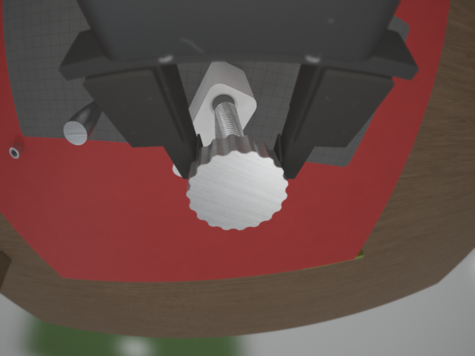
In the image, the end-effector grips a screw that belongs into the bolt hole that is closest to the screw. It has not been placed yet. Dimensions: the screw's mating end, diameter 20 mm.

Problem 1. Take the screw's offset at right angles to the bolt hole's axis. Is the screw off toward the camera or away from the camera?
away from the camera

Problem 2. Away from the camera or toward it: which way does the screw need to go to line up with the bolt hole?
toward

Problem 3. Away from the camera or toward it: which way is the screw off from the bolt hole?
away

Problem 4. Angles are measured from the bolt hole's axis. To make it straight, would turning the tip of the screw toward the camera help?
Yes

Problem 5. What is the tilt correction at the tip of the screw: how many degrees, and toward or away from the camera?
5° toward the camera

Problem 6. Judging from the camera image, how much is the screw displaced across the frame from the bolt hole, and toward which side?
1 mm toward the right
